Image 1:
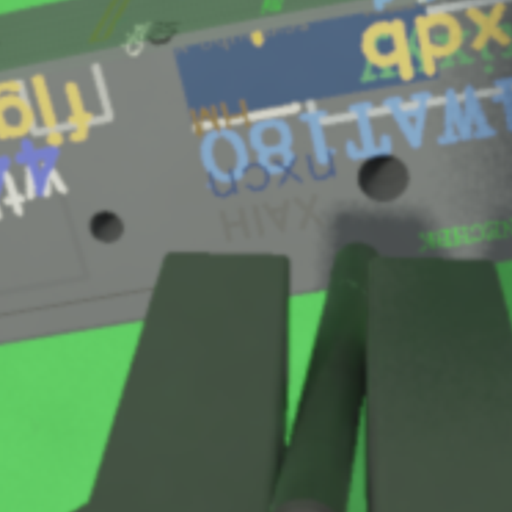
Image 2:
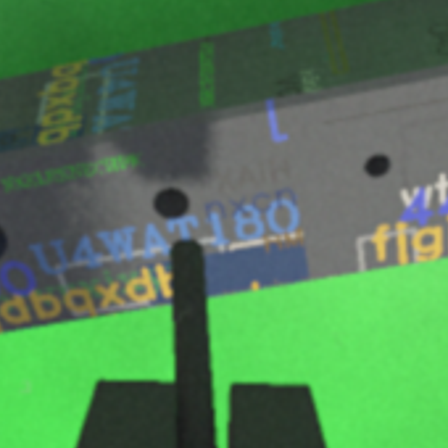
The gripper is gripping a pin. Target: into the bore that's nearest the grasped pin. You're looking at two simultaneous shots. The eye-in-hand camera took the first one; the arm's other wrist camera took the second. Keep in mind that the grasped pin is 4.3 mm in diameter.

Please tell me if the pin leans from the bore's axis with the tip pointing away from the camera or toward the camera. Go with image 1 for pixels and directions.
Away

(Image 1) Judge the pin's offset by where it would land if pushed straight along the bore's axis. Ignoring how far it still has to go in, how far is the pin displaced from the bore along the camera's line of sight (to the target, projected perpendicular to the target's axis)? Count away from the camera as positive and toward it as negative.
+2.3 mm

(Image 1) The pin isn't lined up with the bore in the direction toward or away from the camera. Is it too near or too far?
Too far

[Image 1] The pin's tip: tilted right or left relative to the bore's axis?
Right
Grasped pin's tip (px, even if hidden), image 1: (358, 264)
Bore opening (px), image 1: (383, 178)
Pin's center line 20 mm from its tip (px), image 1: (342, 341)
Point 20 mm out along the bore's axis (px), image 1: (382, 275)
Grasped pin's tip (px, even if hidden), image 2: (186, 248)
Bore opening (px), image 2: (171, 203)
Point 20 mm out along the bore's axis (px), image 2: (168, 295)
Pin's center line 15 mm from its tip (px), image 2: (191, 343)
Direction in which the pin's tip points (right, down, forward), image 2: [-0.05, -0.82, 0.56]
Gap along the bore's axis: 13.6 mm
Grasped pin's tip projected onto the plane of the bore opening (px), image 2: (187, 188)
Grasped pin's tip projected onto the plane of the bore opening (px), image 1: (360, 199)

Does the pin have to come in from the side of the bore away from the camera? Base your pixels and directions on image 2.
No

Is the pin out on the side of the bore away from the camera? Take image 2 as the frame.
No
